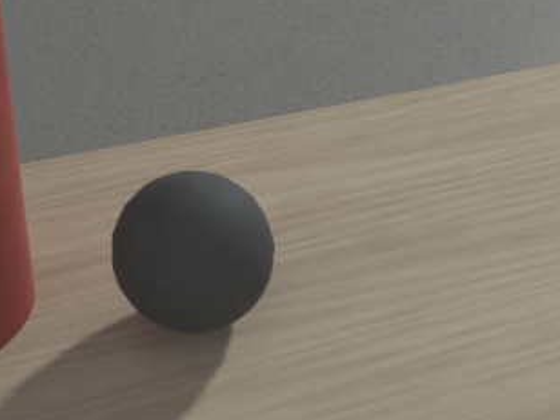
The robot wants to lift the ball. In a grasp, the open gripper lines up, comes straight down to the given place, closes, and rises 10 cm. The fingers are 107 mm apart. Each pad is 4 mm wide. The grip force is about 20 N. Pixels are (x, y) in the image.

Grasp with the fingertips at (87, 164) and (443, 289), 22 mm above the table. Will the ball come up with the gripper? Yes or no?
No
